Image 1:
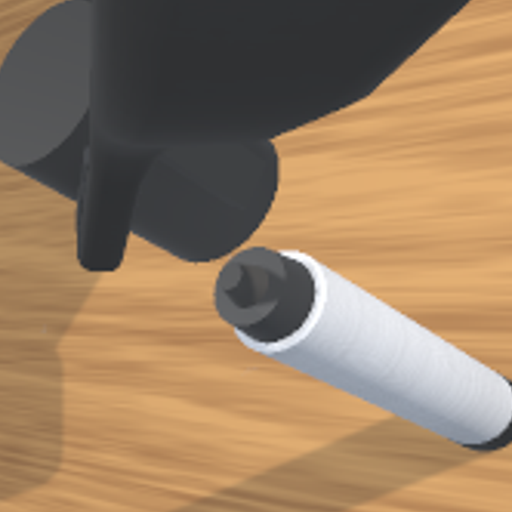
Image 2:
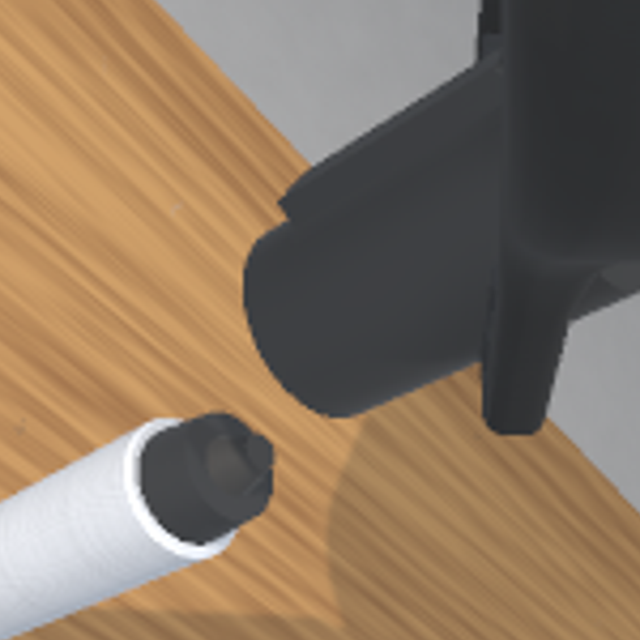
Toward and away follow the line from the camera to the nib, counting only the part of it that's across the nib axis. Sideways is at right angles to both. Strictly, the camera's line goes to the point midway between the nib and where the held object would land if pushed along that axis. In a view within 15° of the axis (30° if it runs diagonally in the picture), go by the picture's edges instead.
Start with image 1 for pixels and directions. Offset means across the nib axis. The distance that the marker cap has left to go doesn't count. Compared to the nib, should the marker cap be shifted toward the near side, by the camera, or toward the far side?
Toward the far side, 9.4 mm.
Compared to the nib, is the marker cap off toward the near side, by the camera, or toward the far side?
Toward the near side, 9.4 mm.
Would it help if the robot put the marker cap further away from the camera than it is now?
Yes
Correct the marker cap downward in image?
Yes
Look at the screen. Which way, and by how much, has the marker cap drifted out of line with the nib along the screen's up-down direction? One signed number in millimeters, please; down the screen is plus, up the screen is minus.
-8.4 mm
